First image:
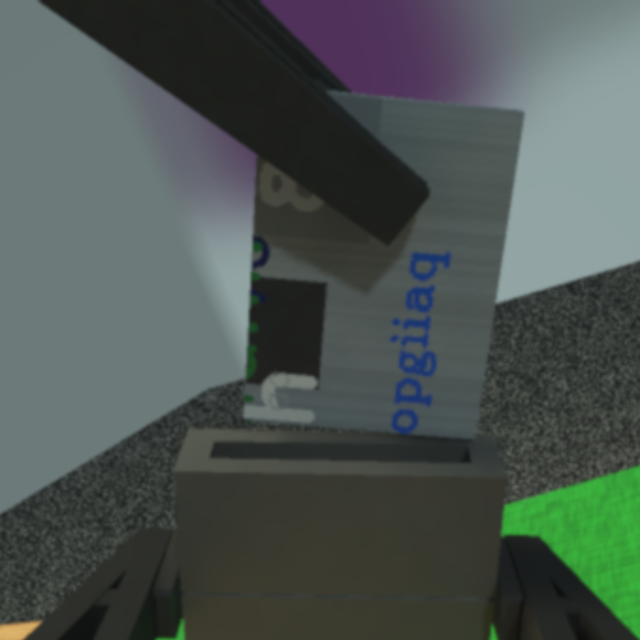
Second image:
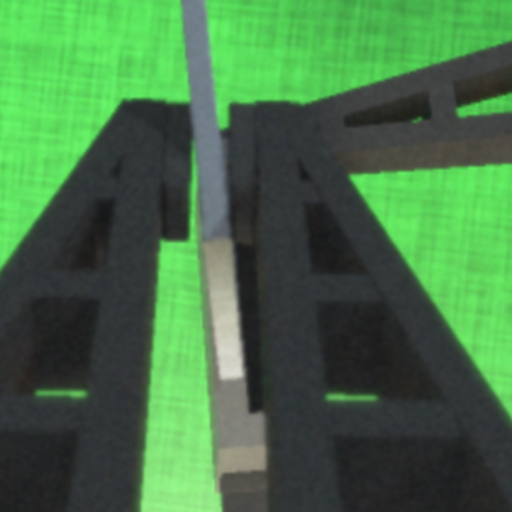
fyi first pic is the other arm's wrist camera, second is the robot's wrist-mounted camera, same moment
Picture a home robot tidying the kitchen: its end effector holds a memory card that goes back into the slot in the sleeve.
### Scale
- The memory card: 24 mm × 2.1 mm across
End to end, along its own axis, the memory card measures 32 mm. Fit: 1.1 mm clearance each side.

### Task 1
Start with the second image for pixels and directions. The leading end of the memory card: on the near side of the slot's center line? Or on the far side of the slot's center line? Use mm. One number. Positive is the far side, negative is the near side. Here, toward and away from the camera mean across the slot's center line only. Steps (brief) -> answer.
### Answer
The second image: leading end at [220, 263], slot at [258, 282]
The first image: leading end at [359, 428], slot at [340, 452]
Let g be the gap along the axis, d the offset away from the second image's camera, and s the offset to the right in the second image
s ≈ -4.0 mm
In the second image it looks 1.3 mm out along the axis: 0.33 g + 0.94 d + 0.04 s = 1.3
In the first image it looks 2.5 mm out along the axis: 0.91 g - 0.07 d - 0.41 s = 2.5
Solving: g = 1.0 mm, d = 1.2 mm
Answer: 1.2
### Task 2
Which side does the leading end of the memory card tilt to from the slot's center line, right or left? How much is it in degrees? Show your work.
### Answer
Leading end at [220, 263]
30 mm back along its center line: [204, 114]
If it were straight, that would be at [227, 136]
The difference has a component of 25.7 px left
At about 12.41 px/mm, that's 25.7 / 12.41 = 2.1 mm
Its tail end leans asin(2.1 / 30) = 4° that way, so its leading end points right
Answer: 4 degrees right
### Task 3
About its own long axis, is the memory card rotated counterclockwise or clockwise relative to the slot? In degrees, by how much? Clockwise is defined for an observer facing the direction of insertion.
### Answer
1 degree counterclockwise
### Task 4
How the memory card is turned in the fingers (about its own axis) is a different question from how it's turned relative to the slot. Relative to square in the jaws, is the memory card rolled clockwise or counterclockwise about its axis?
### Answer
Counterclockwise
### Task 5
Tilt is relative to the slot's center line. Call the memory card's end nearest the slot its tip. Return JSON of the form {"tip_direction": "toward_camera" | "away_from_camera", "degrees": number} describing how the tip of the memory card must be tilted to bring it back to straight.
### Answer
{"tip_direction": "away_from_camera", "degrees": 3}
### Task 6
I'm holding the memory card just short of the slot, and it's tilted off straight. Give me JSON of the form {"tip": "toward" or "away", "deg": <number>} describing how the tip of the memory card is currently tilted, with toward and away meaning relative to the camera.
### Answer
{"tip": "toward", "deg": 3}
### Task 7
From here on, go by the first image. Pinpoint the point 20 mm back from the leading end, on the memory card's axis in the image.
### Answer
[379, 232]
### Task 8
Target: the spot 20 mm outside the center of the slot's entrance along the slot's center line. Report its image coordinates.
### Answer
[344, 253]
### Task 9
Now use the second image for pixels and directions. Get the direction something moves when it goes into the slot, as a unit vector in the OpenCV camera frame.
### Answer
[-0.02, 0.46, 0.89]
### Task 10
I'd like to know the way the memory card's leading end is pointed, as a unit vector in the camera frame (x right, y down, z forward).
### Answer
[0.05, 0.52, 0.85]
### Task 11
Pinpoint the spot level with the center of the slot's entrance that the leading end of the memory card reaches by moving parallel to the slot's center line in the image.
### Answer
[219, 267]
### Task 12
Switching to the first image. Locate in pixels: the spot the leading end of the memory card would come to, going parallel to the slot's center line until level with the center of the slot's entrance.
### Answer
[359, 437]
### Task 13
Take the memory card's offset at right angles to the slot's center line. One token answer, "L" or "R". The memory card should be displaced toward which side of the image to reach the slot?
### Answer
L
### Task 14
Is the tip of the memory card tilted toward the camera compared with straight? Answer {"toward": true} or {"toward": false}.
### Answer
{"toward": true}
